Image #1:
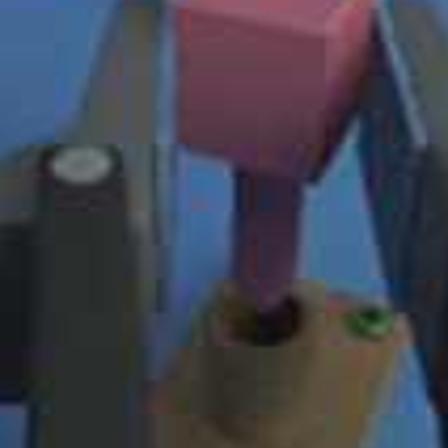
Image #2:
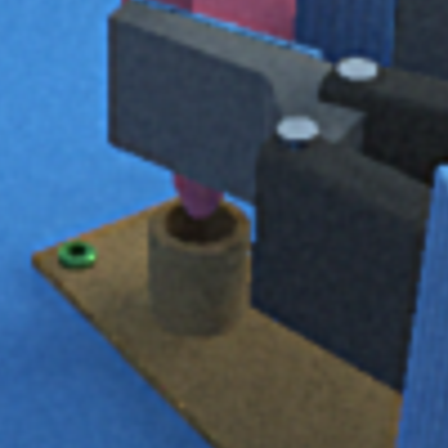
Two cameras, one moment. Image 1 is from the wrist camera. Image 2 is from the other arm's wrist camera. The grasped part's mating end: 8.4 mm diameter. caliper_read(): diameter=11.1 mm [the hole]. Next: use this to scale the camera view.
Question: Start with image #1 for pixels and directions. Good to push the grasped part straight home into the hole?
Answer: Yes. It's lined up and straight, so slide it straight in.
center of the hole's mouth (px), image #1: [262, 314]
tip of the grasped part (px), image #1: [263, 300]
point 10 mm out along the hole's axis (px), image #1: [265, 255]
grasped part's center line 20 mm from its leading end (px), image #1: [268, 174]
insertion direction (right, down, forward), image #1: [0.01, 0.85, 0.53]
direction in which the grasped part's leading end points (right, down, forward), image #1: [0.01, 0.85, 0.53]
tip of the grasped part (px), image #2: [200, 209]
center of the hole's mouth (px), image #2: [199, 222]
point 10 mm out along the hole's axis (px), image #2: [201, 168]
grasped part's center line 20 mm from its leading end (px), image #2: [203, 97]
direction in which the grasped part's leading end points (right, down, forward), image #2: [0.06, 0.77, 0.64]
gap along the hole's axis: 2 mm
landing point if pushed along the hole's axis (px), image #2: [199, 222]
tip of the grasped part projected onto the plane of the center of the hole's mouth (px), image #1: [262, 314]
